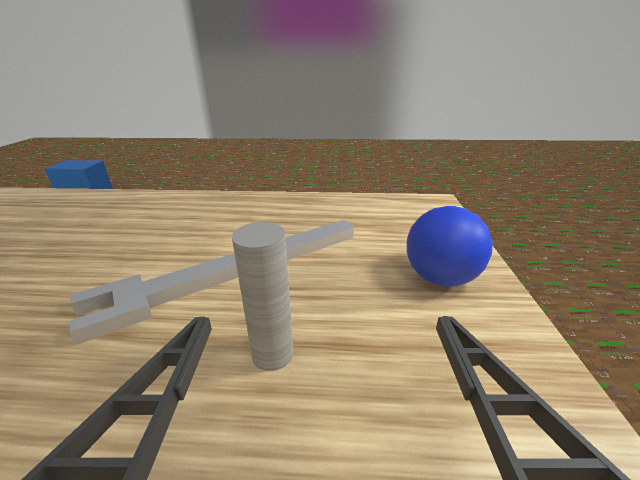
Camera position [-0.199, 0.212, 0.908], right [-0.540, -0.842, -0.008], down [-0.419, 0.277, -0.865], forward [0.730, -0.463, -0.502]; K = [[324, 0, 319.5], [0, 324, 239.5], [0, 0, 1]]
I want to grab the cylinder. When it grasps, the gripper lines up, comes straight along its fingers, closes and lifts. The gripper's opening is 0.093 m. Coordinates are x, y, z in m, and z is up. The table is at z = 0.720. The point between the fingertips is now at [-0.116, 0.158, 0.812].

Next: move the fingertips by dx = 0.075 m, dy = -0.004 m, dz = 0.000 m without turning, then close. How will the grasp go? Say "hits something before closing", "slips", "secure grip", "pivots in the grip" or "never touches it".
secure grip

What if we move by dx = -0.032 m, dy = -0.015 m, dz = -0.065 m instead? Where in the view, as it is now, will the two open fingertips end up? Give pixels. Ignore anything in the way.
[287, 456] and [489, 456]

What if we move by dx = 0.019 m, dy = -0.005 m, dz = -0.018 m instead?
[215, 322] and [405, 322]

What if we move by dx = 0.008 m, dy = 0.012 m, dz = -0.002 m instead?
[177, 325] and [401, 325]

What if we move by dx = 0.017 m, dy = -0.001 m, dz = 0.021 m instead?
[192, 259] and [413, 259]
